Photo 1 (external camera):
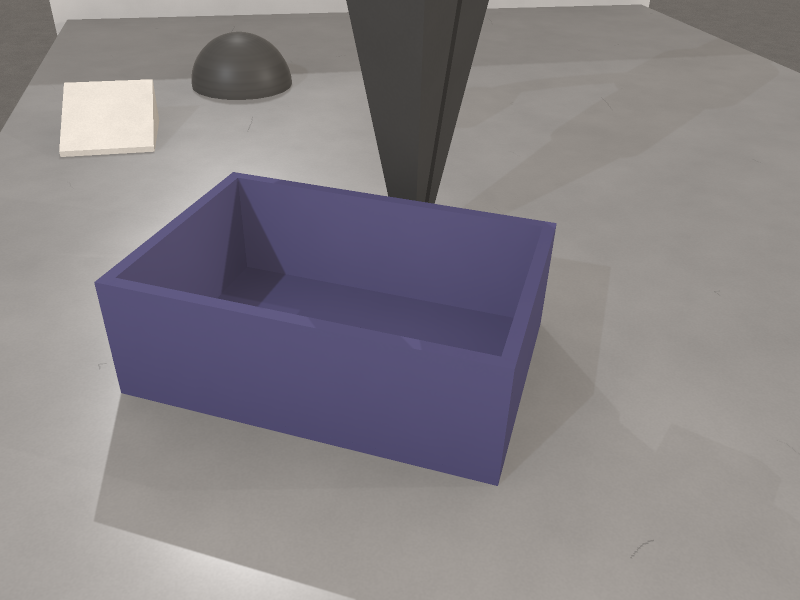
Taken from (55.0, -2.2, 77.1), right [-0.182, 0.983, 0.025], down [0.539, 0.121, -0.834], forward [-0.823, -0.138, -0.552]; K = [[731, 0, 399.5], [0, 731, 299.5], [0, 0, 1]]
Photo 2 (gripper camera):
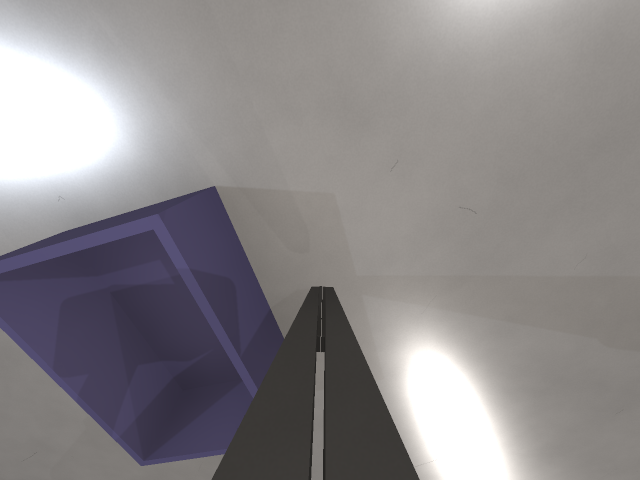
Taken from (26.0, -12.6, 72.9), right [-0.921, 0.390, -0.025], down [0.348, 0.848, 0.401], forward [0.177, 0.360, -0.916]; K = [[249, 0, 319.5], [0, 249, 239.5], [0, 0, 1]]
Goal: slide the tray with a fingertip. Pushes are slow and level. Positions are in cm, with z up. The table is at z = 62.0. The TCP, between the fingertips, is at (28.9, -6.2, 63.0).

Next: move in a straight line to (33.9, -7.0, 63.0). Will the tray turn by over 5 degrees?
No.

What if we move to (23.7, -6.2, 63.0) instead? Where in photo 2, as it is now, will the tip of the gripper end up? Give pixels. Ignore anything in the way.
(431, 256)

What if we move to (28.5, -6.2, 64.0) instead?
(330, 303)
